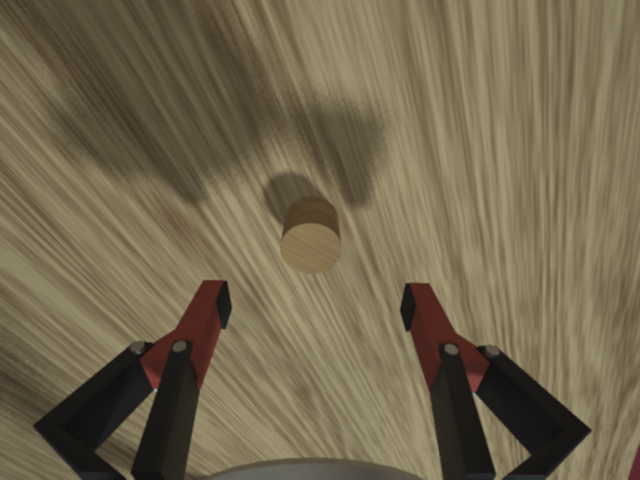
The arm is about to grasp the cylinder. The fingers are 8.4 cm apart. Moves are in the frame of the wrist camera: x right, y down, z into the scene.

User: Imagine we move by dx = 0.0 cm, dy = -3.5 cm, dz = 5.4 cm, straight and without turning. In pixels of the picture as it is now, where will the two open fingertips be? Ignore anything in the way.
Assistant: [253, 227] and [380, 229]

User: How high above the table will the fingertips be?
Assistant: -0.5 cm

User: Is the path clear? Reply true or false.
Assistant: false

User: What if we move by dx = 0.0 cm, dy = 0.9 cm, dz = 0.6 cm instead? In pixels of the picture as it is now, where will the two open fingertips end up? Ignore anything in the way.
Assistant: [233, 310] and [398, 313]

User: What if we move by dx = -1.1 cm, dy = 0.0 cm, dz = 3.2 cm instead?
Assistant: [226, 285] and [369, 287]

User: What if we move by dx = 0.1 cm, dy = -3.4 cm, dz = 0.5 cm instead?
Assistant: [234, 225] and [401, 227]
